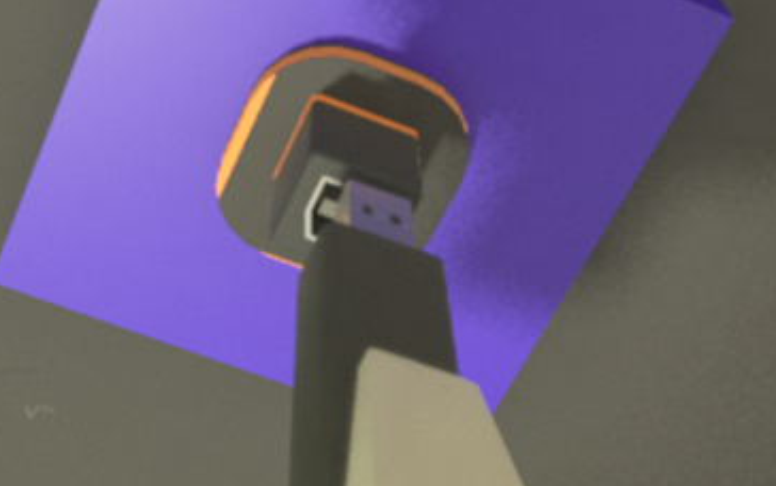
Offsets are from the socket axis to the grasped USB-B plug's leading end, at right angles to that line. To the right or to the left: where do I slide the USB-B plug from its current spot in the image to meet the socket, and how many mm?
To the left, 3 mm

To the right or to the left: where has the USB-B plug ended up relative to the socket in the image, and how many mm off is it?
To the right, 3 mm

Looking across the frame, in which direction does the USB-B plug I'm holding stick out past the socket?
To the right.

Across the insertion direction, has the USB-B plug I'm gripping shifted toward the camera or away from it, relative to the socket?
It has shifted toward the camera.
